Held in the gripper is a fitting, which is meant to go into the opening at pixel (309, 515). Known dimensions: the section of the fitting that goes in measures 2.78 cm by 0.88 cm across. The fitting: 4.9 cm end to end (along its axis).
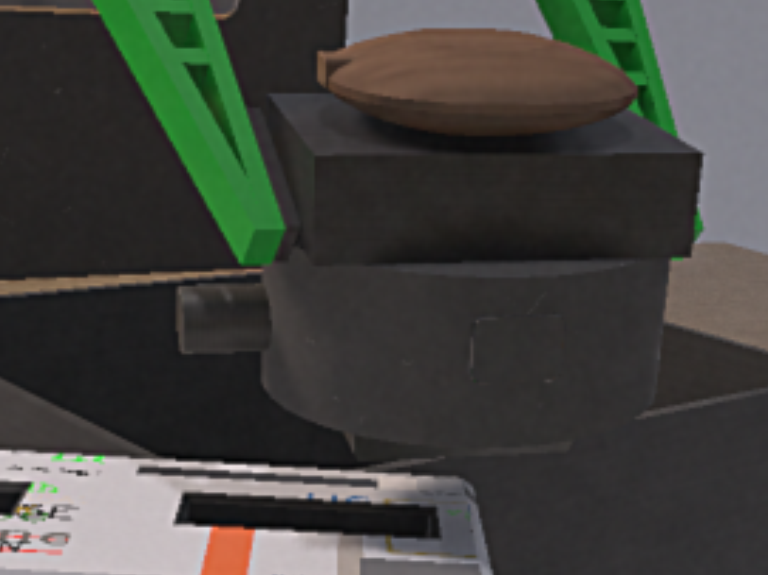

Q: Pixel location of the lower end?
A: (456, 443)
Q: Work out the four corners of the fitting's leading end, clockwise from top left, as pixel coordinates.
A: (345, 435), (546, 426), (566, 451), (358, 462)
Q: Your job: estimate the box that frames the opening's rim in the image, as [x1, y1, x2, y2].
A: [182, 494, 432, 536]
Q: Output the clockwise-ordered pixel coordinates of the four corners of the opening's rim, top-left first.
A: (190, 494), (429, 508), (432, 536), (182, 522)
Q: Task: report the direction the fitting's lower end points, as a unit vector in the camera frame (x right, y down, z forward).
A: [-0.05, 0.90, 0.42]
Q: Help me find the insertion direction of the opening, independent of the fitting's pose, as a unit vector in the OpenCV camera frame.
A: [-0.08, 0.94, 0.34]
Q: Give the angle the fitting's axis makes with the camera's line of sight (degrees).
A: 67°
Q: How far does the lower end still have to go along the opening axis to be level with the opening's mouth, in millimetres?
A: 6 mm
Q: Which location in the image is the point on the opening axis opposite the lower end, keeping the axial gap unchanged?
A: (312, 465)
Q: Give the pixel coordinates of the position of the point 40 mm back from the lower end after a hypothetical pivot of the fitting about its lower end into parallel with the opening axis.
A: (484, 116)
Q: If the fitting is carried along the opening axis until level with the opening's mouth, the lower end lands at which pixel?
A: (451, 490)
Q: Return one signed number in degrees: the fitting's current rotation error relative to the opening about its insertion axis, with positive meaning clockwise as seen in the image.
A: -11
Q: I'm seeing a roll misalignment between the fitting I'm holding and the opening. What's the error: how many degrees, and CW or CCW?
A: 11° CCW
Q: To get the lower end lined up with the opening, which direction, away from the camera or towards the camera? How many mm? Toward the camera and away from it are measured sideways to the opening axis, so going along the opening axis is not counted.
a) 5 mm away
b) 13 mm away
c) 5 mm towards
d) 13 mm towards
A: d
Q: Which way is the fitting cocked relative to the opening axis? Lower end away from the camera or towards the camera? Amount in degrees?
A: Away, 5°
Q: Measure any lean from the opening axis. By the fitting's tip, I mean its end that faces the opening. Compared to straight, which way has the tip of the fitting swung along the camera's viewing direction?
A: Away from the camera
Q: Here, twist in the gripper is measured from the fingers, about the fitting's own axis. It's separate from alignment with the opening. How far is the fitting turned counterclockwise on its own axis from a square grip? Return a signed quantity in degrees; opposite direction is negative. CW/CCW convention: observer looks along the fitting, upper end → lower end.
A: -12
